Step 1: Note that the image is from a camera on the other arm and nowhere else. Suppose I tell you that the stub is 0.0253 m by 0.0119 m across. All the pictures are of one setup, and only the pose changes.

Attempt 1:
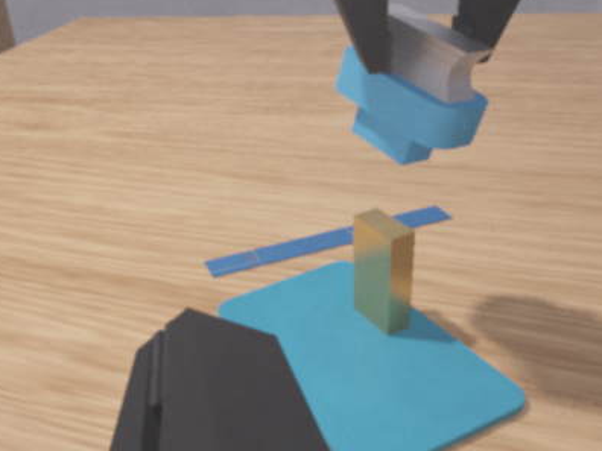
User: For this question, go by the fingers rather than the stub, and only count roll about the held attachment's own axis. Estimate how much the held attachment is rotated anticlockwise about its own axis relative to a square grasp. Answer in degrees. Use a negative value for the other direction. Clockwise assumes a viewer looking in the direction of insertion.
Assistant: 31

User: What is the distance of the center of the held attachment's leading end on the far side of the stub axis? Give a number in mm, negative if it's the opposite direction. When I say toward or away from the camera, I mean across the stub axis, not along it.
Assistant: 2.2
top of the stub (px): (383,223)
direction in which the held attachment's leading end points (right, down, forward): [-0.15, 0.80, 0.58]

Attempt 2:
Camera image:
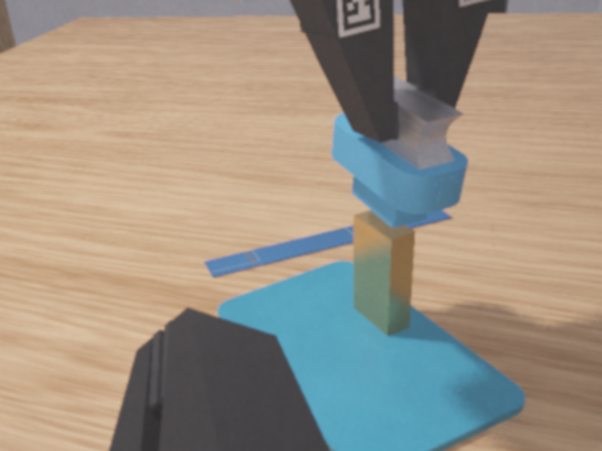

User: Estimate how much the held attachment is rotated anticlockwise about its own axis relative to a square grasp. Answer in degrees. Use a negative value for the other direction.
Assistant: -1

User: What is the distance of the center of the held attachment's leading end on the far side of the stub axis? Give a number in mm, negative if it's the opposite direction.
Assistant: -6.2
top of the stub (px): (383,223)
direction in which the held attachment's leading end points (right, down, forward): [0.03, 0.82, 0.57]

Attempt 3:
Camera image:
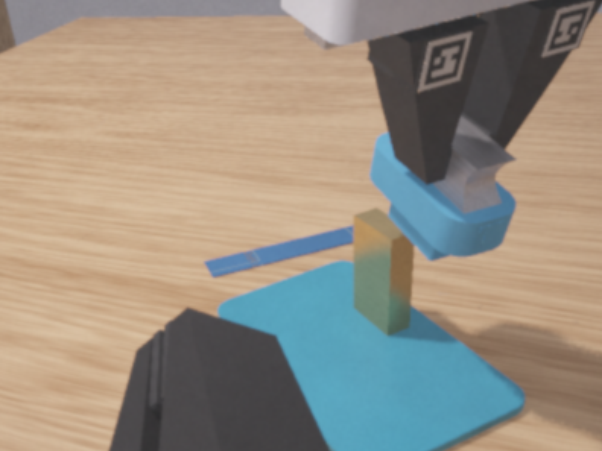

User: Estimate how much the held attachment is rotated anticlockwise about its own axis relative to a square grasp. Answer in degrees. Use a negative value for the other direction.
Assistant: -5

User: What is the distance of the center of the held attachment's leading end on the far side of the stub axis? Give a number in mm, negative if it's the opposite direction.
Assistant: -15.9
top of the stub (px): (383,223)
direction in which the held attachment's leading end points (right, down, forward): [0.01, 0.75, 0.66]

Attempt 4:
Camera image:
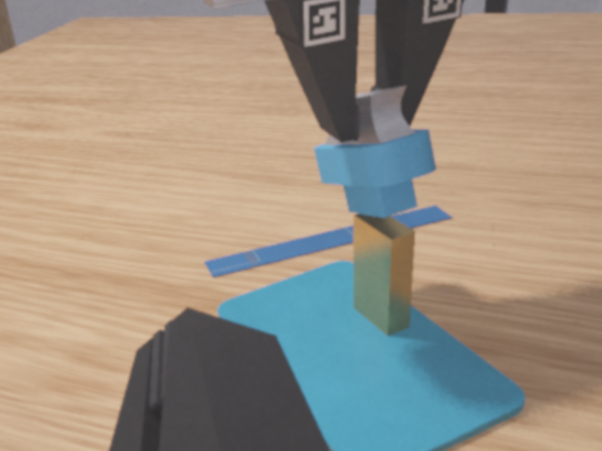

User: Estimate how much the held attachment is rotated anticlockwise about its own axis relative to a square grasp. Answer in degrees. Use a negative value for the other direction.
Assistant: 1

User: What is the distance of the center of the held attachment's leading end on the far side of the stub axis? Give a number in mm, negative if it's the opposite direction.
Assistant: -0.3
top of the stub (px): (383,223)
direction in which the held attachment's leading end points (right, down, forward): [0.25, 0.95, 0.19]

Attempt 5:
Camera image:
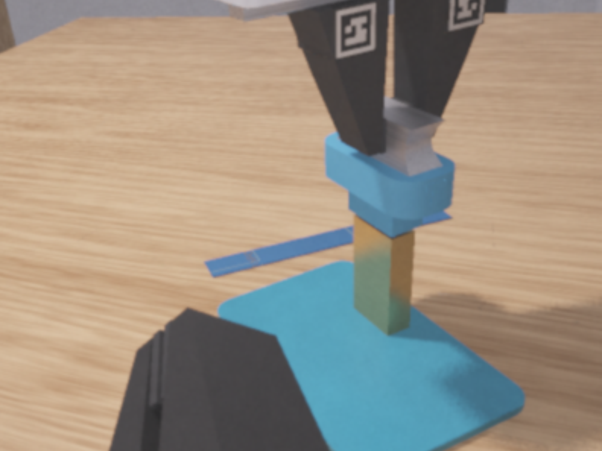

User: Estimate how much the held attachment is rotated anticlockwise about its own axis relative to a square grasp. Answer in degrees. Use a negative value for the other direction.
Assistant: 0

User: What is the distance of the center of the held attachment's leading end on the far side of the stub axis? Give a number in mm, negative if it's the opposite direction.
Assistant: 0.0
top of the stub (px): (383,223)
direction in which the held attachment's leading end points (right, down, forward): [0.10, 0.86, 0.50]

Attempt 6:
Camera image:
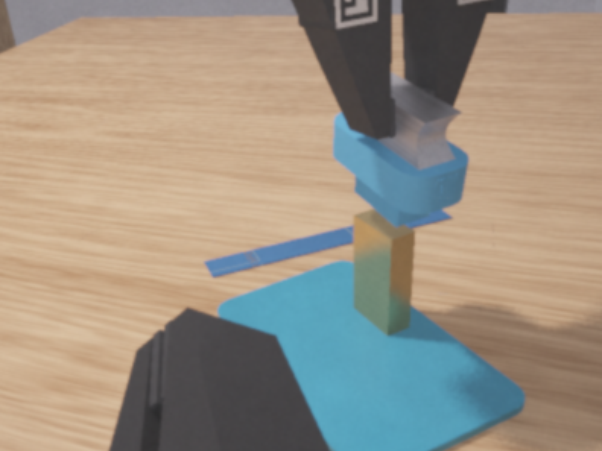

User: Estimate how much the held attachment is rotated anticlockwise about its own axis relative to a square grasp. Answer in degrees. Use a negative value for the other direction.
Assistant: 0

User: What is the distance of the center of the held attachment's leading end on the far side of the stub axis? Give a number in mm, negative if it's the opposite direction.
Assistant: -6.1
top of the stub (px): (383,223)
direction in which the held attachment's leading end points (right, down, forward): [0.07, 0.80, 0.59]

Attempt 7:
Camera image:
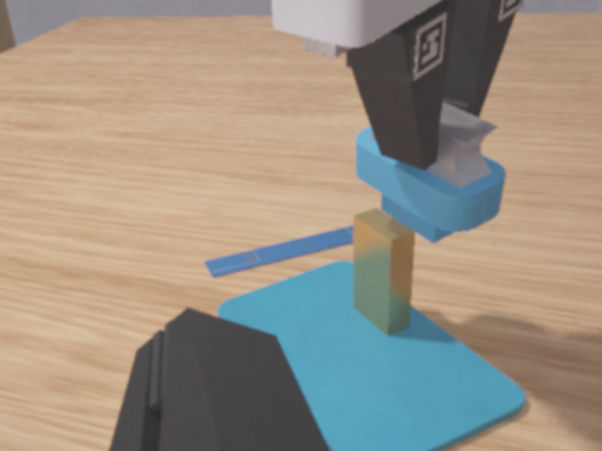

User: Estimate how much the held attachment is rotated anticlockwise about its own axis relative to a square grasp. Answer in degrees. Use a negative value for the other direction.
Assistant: -14

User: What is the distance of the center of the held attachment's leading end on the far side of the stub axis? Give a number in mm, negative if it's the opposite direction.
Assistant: -9.4
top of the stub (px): (383,223)
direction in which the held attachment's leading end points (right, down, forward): [0.12, 0.78, 0.61]

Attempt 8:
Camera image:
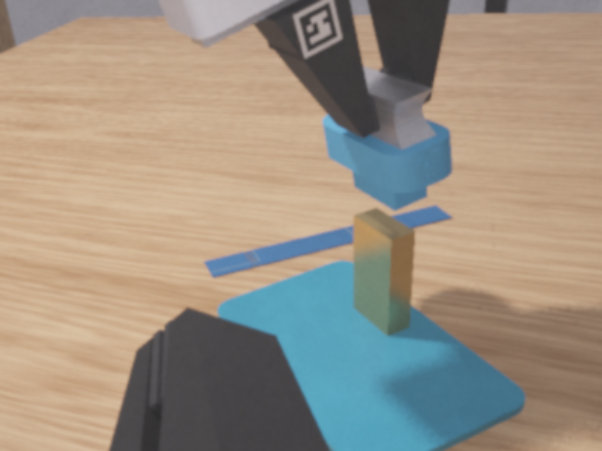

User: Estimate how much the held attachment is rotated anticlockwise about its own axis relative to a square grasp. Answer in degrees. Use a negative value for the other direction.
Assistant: -1

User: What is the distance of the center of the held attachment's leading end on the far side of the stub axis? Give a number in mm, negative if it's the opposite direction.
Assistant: 3.9
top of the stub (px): (383,223)
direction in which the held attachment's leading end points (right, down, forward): [0.24, 0.83, 0.50]
